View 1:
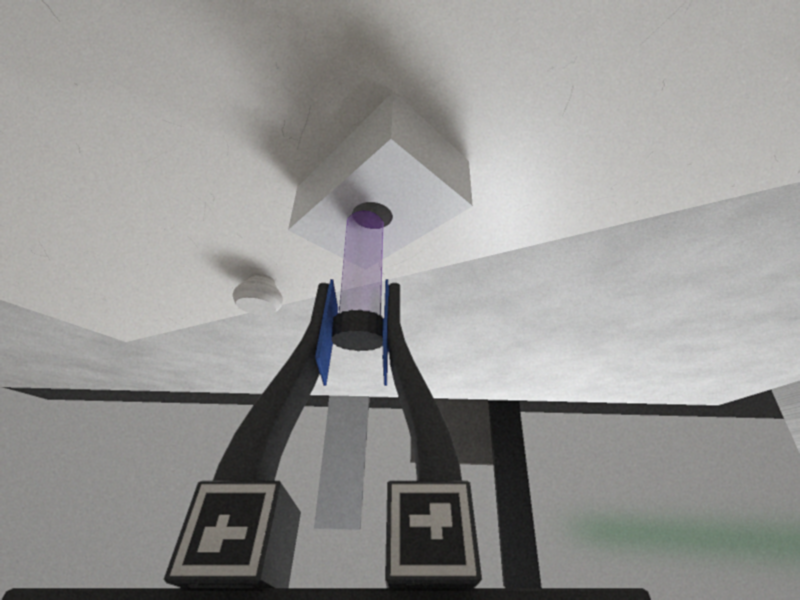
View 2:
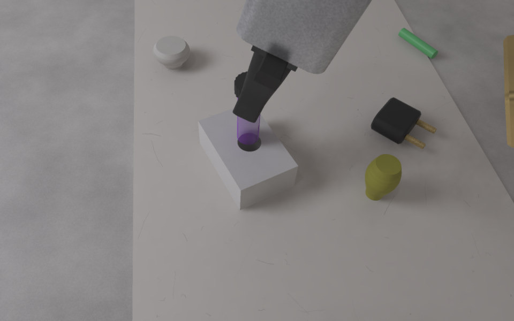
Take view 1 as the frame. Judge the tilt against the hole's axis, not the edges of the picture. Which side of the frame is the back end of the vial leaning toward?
Right

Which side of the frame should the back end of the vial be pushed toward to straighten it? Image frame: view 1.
Left

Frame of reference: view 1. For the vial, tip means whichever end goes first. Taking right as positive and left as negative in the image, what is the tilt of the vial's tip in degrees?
-2°

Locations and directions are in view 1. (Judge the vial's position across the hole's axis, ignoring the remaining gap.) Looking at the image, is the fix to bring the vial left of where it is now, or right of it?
The fix is to bring it right.

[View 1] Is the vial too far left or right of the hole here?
left

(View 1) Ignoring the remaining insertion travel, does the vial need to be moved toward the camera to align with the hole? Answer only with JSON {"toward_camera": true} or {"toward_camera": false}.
{"toward_camera": true}
